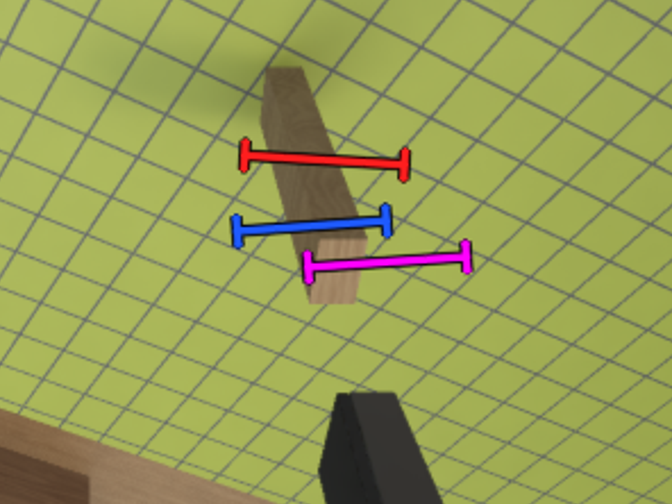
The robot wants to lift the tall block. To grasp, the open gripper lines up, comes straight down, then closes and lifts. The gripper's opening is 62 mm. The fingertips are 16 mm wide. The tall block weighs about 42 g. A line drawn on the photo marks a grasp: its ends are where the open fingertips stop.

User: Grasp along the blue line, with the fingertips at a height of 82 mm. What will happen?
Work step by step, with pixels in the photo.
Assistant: Open fingertips: (237, 231) and (386, 220)
Way in: clear.
The fingers overlap it by 45 mm from their tips.
Width at the pads: 17 mm
Once gripped, the pads press on it head-on.
Weight: about 42 g
Center of mass: (305, 171), 14 mm horizontally from the middle of where it's gripped
The pads can hold that.
Answer: It's held firmly, and lifts cleanly.
